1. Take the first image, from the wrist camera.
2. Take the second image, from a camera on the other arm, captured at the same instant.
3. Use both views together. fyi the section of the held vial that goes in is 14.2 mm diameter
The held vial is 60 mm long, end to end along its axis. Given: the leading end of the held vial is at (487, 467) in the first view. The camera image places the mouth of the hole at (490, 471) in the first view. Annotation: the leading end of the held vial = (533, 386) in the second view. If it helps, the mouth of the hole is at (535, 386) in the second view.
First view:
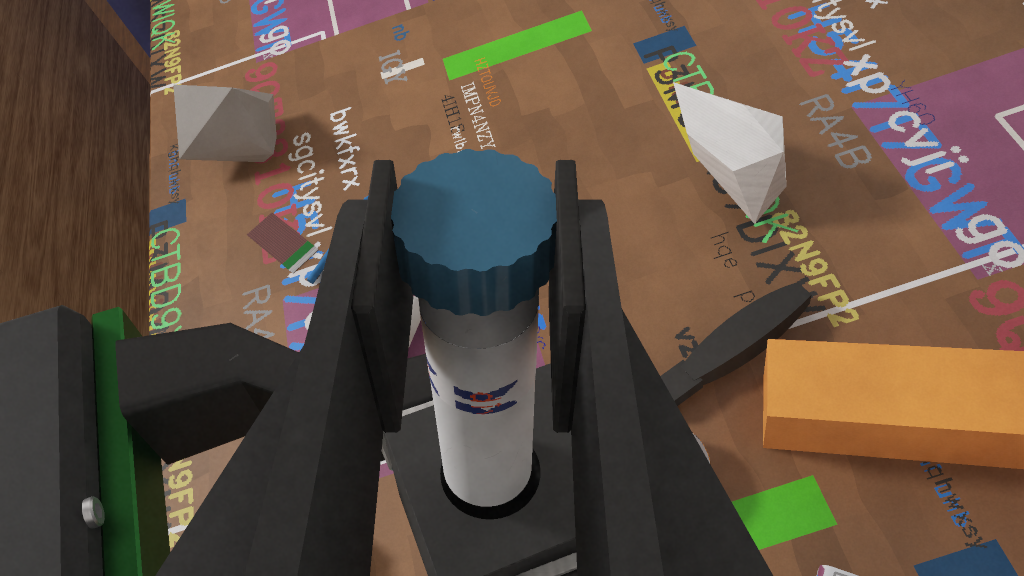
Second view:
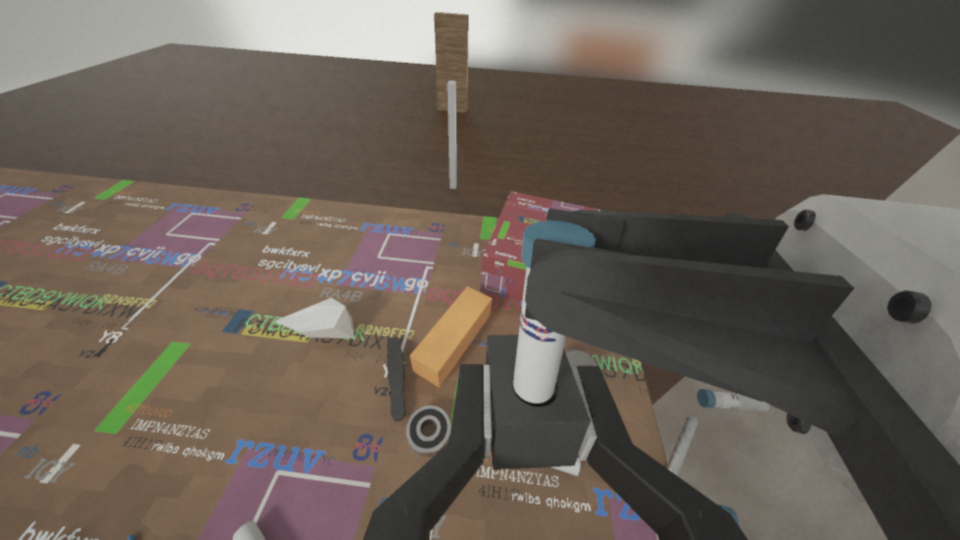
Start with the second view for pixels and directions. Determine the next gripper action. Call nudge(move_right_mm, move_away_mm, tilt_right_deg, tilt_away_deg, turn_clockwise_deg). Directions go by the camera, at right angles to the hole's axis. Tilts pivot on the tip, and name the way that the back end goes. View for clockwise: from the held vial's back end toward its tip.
nudge(0.6, 0.4, 0, 0, 0)
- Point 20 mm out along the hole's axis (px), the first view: (487, 407)
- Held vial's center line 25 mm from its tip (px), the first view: (483, 384)
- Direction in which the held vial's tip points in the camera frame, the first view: [0.00, 0.63, 0.78]
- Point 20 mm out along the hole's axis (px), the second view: (542, 346)
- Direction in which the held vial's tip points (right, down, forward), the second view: [-0.01, 0.84, 0.55]
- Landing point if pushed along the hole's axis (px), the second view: (533, 386)
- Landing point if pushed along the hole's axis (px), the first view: (487, 467)
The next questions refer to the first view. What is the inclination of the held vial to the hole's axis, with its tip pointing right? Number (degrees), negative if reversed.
0
